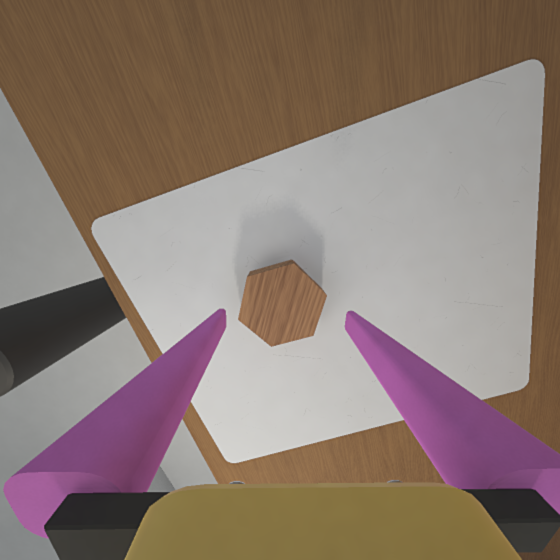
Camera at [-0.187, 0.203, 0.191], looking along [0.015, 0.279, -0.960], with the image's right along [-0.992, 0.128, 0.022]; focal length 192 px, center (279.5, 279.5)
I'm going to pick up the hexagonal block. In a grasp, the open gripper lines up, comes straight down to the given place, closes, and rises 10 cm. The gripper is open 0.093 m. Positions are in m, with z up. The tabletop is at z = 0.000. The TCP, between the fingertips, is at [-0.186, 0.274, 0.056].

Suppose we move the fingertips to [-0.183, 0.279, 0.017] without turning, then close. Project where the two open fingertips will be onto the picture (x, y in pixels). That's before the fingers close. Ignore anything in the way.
[234, 303] and [329, 305]

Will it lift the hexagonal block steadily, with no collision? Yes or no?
Yes

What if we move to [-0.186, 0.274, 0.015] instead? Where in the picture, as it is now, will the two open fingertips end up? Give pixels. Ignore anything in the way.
[236, 298] and [331, 300]

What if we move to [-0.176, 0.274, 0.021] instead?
[224, 302] and [322, 304]

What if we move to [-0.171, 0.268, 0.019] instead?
[219, 296] and [317, 298]

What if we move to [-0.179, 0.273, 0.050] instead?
[219, 314] and [335, 316]

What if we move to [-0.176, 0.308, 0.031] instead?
[229, 338] and [327, 340]

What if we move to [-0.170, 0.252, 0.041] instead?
[205, 287] and [319, 289]

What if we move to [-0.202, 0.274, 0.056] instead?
[247, 315] and [366, 317]

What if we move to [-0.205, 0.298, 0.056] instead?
[256, 341] and [370, 342]
